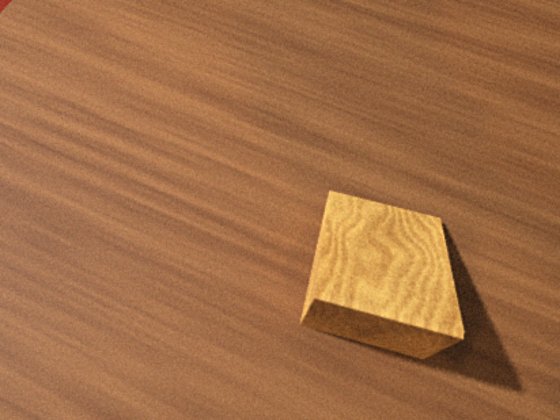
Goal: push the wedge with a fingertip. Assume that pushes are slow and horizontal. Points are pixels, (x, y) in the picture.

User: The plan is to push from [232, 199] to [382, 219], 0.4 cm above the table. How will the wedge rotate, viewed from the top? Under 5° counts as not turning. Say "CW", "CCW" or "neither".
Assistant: CW
